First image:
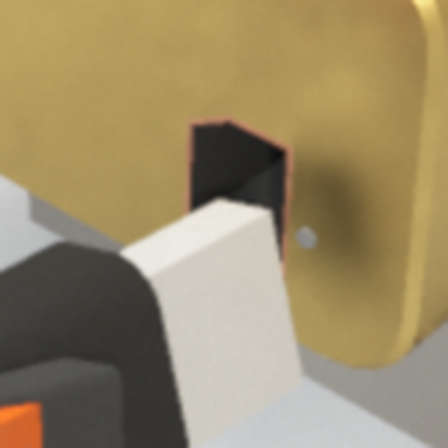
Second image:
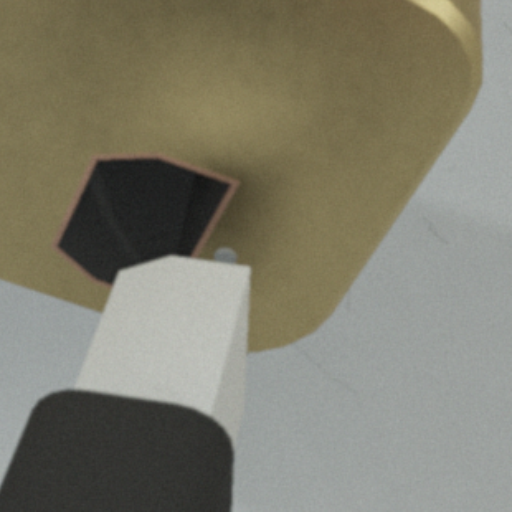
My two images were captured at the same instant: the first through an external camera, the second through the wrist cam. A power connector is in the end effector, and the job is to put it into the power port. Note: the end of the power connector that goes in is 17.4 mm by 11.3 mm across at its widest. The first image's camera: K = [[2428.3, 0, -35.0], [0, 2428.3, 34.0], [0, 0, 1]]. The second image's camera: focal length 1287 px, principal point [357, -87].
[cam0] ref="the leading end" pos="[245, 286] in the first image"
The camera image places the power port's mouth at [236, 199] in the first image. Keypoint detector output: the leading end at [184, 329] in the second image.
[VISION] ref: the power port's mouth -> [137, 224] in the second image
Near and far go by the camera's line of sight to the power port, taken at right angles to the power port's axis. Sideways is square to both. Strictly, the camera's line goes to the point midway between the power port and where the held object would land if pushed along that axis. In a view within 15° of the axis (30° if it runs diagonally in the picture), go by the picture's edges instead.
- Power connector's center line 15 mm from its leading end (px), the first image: [130, 351]
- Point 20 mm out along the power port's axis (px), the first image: [98, 298]
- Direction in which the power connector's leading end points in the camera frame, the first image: [0.76, -0.33, 0.56]
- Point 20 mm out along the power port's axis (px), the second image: [85, 419]
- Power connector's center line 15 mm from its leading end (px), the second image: [139, 475]
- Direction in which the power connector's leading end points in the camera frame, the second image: [0.12, -0.48, 0.87]
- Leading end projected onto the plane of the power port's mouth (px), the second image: [197, 267]
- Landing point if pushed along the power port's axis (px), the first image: [291, 252]
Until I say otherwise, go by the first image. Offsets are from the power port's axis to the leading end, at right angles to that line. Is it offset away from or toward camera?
Toward
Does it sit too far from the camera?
No.
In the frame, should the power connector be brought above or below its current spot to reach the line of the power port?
Above
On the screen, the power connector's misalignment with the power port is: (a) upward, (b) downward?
(b) downward
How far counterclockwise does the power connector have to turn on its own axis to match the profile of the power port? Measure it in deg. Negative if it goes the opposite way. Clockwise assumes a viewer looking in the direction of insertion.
-20
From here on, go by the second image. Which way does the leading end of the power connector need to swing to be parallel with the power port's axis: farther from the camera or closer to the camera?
Closer
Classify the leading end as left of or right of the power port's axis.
Right
